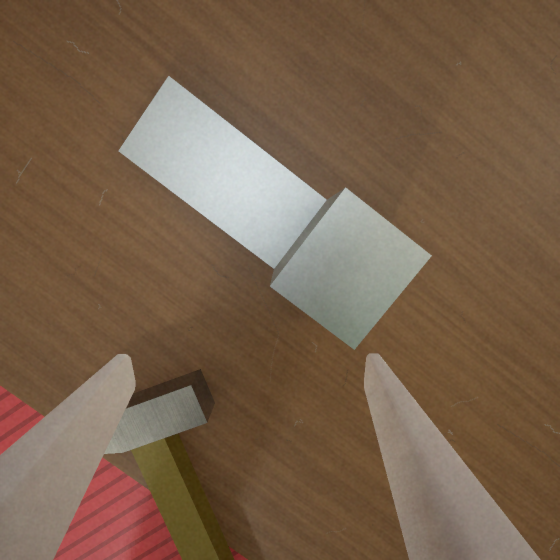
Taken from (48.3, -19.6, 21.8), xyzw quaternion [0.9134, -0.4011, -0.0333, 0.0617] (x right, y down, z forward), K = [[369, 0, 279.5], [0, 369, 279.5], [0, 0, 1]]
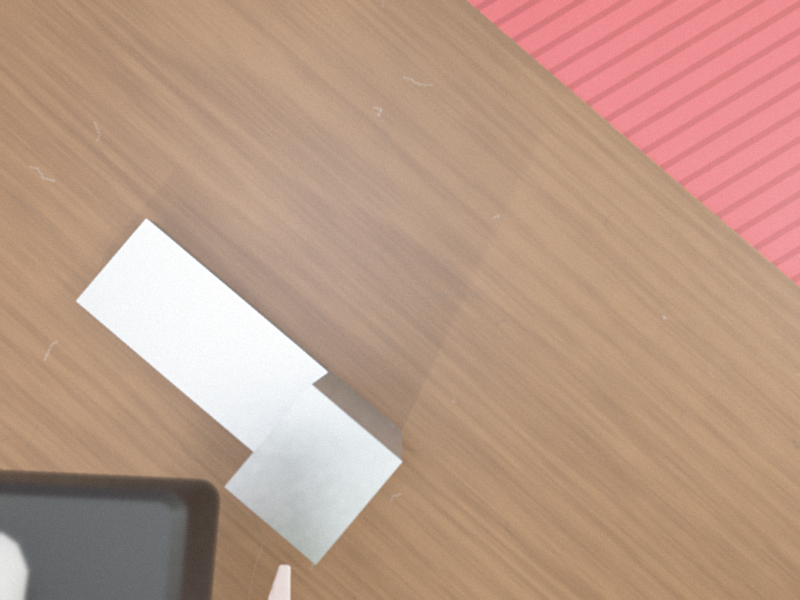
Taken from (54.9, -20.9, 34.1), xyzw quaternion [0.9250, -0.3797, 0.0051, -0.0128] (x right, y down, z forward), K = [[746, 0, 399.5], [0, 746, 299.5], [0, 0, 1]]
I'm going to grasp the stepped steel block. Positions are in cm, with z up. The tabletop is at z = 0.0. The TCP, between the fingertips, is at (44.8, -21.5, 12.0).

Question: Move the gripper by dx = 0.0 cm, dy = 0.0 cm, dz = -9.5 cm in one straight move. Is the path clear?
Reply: No.
